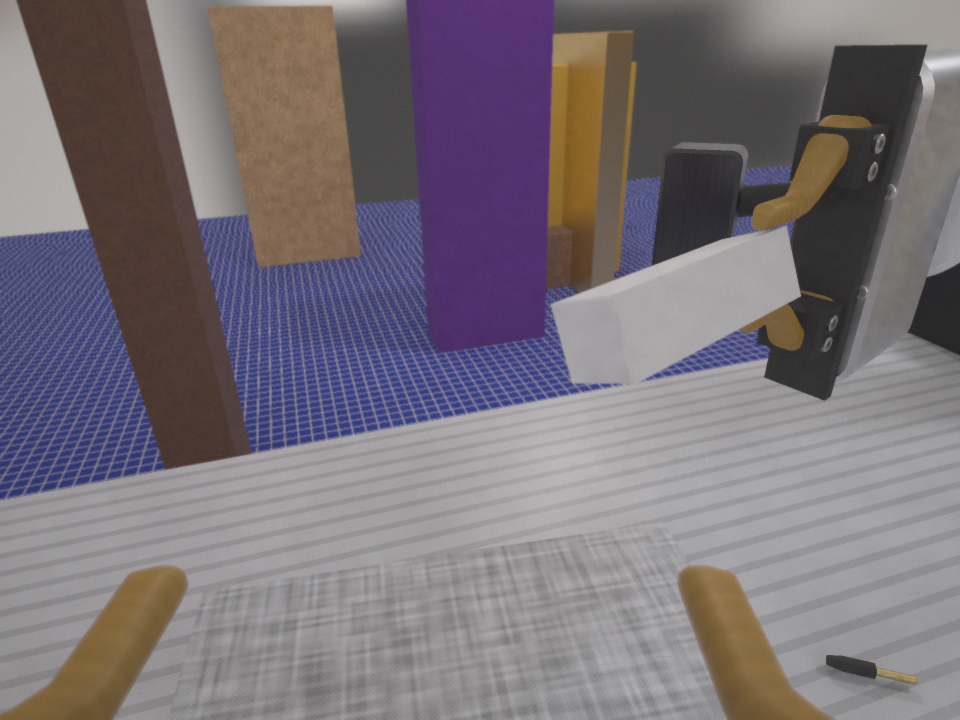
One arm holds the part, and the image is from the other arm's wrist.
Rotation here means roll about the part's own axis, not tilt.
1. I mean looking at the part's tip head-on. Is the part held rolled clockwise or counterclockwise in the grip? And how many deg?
counterclockwise, 23 deg
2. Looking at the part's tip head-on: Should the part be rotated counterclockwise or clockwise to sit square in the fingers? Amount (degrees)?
clockwise, 23 deg
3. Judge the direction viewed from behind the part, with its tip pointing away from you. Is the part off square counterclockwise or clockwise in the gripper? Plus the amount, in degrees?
clockwise, 23 deg
